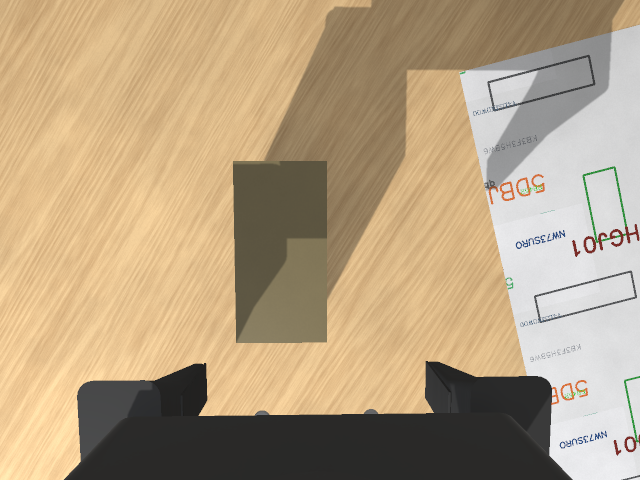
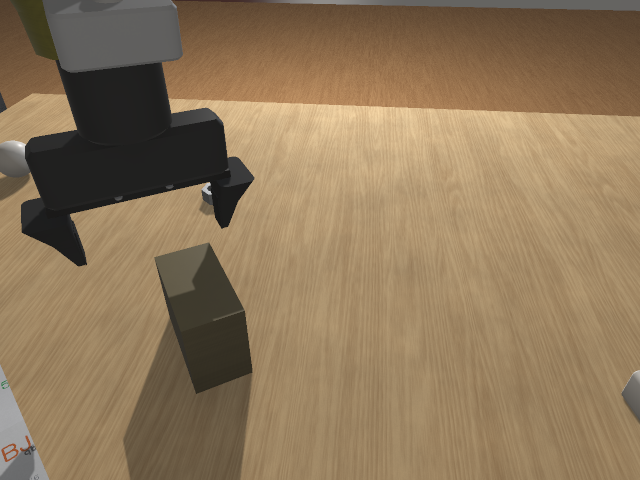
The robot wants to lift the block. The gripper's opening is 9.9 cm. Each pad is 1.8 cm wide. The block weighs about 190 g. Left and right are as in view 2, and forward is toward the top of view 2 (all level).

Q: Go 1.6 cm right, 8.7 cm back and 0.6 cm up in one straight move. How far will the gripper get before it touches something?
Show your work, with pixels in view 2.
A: Path of the gripper's tip: (155, 240) to (140, 317)
Height above the table: 6.6 cm to 7.2 cm
Nothing is in the way.
Answer: All the way
